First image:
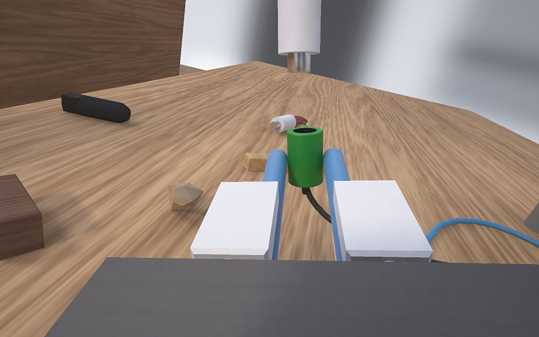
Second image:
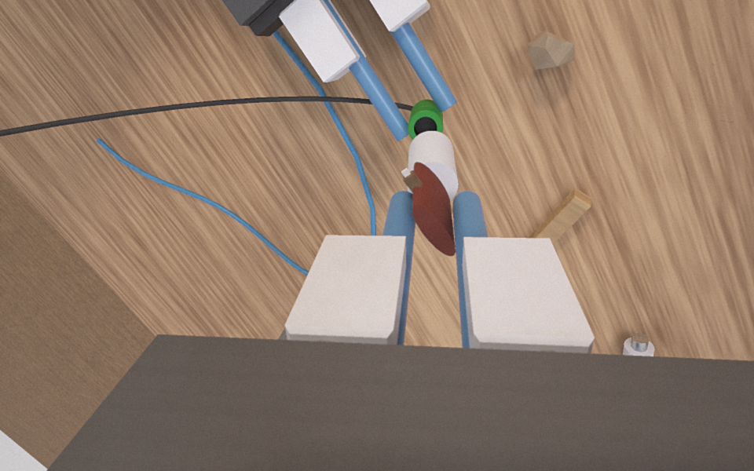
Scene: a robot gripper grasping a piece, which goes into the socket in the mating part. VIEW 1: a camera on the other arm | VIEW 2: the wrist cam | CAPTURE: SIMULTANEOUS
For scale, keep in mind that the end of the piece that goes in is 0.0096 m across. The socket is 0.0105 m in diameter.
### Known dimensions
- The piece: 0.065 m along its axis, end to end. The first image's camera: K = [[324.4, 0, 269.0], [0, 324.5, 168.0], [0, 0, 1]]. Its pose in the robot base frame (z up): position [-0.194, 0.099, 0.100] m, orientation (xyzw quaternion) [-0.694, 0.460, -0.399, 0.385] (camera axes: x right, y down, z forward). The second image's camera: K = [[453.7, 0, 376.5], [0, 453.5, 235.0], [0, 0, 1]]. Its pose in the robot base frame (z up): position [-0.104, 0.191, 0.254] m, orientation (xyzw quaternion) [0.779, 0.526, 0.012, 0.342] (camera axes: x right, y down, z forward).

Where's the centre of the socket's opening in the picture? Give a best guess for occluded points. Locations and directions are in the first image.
[304, 130]
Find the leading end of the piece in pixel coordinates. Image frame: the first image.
[298, 72]
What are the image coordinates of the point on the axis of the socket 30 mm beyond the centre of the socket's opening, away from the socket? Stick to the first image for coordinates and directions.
[303, 58]
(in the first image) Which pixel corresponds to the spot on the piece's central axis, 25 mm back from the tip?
[299, 7]
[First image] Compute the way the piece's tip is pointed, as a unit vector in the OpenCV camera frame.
[0.02, 0.97, 0.24]
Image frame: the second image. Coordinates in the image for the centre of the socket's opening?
[425, 128]
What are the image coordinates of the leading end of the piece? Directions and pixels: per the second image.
[430, 144]
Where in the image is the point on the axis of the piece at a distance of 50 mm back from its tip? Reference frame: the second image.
[433, 206]
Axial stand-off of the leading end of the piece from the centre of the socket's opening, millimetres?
24 mm
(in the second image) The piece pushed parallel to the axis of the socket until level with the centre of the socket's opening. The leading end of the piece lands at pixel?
[431, 128]
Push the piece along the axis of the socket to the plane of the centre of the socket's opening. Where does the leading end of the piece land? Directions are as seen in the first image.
[299, 129]
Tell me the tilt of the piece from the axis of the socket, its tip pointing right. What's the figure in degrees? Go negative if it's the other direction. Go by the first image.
-1
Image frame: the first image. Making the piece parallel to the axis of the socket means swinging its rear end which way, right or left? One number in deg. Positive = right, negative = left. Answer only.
-1
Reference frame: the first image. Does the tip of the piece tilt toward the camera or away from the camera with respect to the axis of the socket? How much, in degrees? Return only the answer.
toward, 5°
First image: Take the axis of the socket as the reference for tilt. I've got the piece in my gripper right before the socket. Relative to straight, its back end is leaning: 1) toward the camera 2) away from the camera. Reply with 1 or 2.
2
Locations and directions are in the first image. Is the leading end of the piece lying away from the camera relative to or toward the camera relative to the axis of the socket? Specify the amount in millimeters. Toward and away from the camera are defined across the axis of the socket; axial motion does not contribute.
away, 2 mm
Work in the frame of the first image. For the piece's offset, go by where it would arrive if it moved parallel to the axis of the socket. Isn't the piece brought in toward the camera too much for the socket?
No
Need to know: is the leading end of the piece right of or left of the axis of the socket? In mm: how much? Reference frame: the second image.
right, 3 mm
